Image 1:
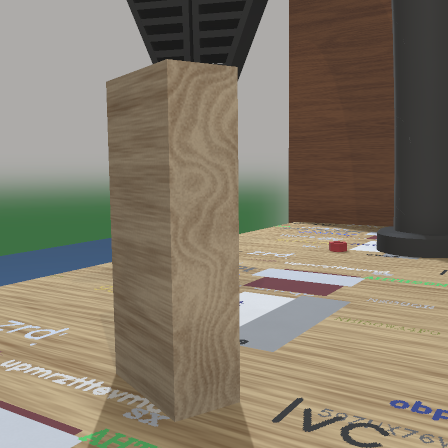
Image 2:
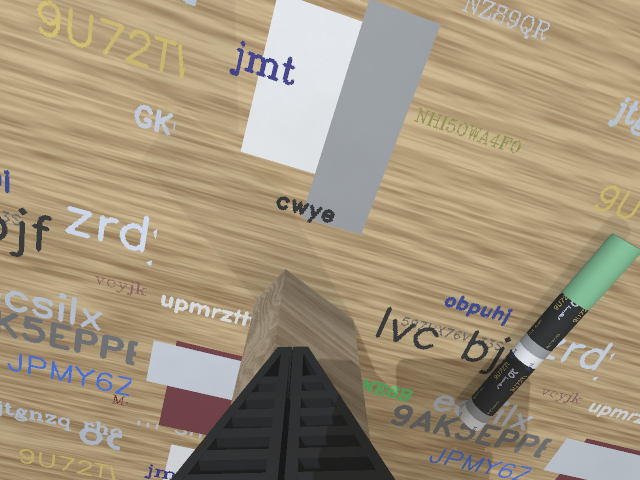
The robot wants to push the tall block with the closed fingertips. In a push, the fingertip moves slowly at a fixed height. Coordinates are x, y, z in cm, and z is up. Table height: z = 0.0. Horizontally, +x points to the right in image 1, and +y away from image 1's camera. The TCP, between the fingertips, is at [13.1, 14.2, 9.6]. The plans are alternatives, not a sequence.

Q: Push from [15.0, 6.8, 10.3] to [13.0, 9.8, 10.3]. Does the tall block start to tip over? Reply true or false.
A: true

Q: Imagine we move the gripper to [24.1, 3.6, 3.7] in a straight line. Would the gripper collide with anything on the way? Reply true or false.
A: false
